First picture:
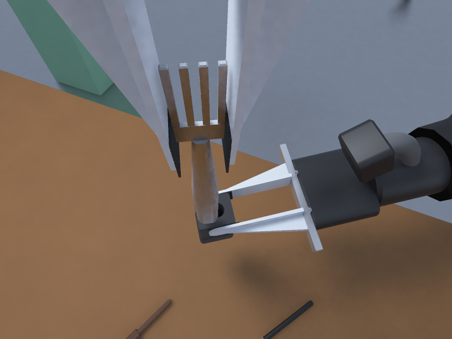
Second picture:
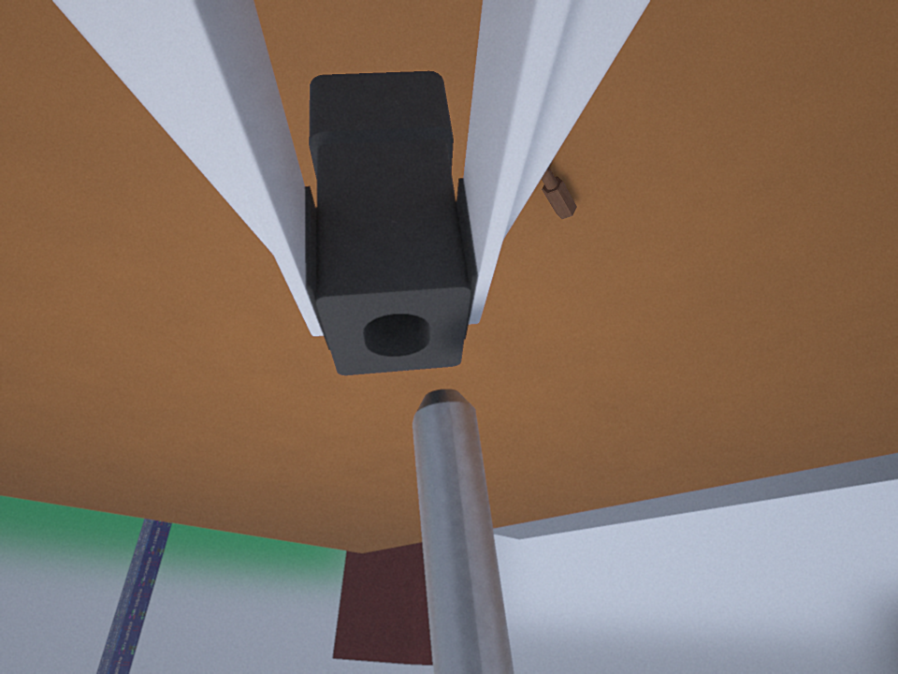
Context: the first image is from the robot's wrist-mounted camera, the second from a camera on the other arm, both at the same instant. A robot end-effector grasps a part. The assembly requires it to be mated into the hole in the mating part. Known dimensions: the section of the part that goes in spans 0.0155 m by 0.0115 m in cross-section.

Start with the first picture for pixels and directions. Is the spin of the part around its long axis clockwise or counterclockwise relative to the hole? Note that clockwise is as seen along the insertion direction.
Clockwise
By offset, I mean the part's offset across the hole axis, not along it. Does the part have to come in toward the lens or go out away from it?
out
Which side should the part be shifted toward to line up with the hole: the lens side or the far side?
the far side
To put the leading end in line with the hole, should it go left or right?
Right
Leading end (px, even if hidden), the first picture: [207, 217]
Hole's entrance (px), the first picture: [214, 210]
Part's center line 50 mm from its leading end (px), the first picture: [205, 195]
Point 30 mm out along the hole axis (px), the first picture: [214, 198]
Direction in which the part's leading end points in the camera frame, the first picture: [-0.03, 0.42, 0.91]
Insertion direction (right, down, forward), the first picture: [-0.03, 0.42, 0.91]
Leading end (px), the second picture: [441, 398]
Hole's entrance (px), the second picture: [397, 336]
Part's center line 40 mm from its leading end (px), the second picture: [468, 632]
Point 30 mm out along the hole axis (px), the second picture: [409, 494]
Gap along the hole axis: 10.8 mm
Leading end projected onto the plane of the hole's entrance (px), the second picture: [435, 349]
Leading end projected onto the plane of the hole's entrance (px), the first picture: [208, 220]
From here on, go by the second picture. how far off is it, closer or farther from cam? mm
farther, 6.8 mm
